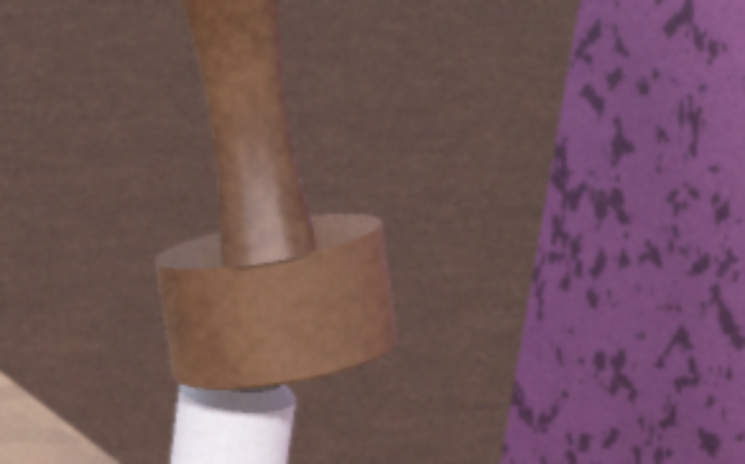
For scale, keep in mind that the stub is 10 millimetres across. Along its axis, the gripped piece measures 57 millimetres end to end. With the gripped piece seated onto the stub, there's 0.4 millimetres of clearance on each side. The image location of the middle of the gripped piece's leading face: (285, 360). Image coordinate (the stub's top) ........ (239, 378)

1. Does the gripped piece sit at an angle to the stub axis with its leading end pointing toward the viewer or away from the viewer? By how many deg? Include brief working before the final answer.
If it were straight, the gripped piece would be seen about 72° from end-on
It's seen about 78° from end-on
Its rear end leans 78 - 72 = 6° away from the viewer, so its leading end points toward the viewer
Final answer: 6° toward

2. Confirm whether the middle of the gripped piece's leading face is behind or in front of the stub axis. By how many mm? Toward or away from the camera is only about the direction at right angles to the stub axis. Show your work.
Leading end at (285, 360), stub at (239, 378)
Gap along the axis ≈ 3.2 mm
Pushed straight on, it lands at (280, 396)
Its miss has a component of 13.6 px toward the viewer
Scale that way ≈ 3.7 px/mm
Offset = 13.6 / 3.7 = 3.7 mm
Final answer: 3.7 mm in front

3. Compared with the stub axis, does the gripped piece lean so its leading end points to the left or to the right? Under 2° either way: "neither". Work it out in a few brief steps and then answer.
Leading end at (285, 360)
20 mm back along its center line: (249, 123)
If it were straight, that would be at (317, 125)
The difference has a component of 67.4 px to the left
At about 12.33 px/mm, that's 67.4 / 12.33 = 5.5 mm
Its rear end leans asin(5.5 / 20) = 16° that way, so its leading end points to the right
Final answer: Right

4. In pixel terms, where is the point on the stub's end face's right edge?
(281, 383)

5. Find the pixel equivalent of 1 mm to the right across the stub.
11.7

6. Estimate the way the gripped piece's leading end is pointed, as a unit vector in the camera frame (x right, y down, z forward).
[0.19, 0.93, 0.31]
